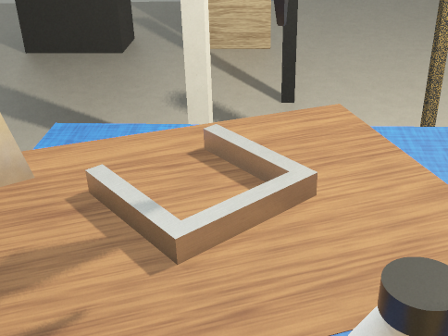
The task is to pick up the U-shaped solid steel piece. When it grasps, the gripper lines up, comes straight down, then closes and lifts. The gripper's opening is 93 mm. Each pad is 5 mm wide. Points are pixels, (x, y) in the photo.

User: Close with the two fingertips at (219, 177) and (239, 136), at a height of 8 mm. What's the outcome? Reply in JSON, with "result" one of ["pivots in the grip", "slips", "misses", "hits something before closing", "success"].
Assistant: {"result": "pivots in the grip"}
